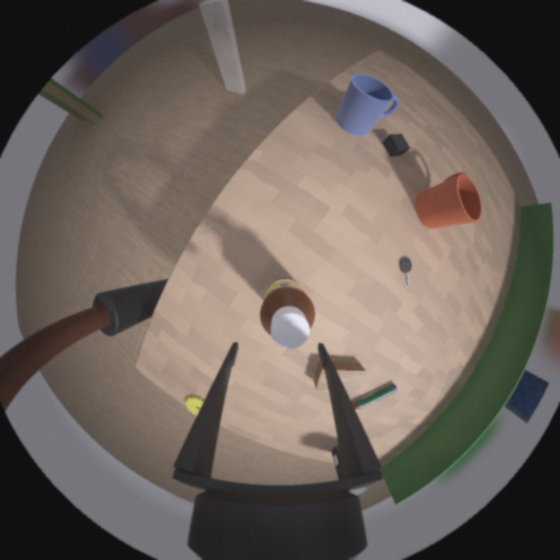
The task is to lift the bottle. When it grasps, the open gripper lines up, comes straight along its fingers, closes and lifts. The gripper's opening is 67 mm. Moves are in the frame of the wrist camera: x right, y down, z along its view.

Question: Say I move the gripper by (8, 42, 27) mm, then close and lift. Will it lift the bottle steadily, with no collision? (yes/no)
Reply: no
